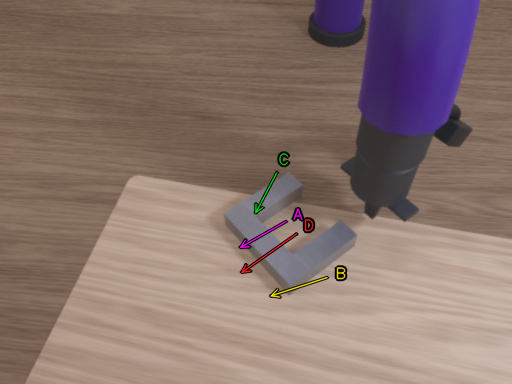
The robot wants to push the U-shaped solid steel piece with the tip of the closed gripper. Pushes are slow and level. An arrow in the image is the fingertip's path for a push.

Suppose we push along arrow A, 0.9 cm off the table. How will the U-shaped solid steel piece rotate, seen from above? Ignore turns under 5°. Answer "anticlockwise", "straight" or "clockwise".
anticlockwise
